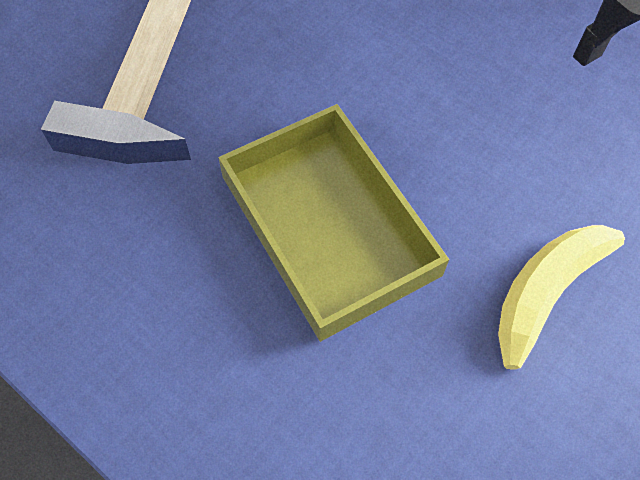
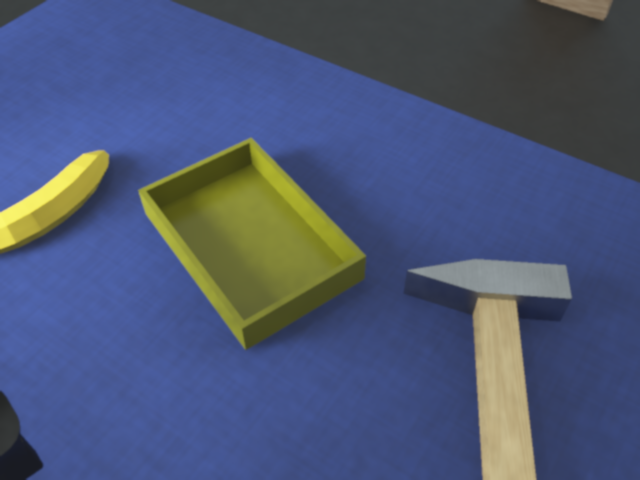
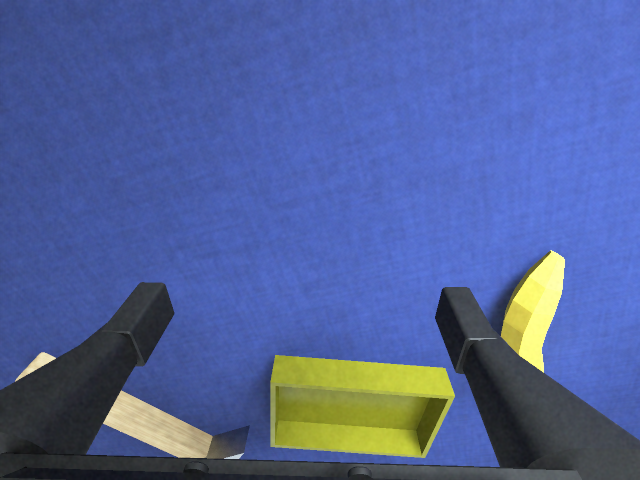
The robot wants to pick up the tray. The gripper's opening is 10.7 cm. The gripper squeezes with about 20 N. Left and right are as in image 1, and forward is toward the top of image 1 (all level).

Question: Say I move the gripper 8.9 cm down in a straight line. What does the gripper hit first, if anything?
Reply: The table
